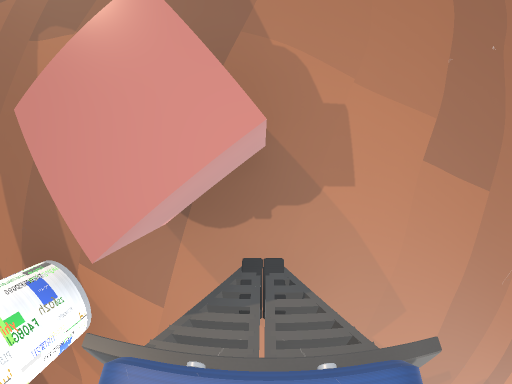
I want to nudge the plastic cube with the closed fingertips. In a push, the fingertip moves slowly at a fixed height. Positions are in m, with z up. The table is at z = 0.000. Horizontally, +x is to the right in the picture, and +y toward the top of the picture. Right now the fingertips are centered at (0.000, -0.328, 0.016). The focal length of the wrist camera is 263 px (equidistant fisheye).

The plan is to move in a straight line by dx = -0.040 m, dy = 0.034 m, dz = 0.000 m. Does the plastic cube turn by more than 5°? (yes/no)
yes
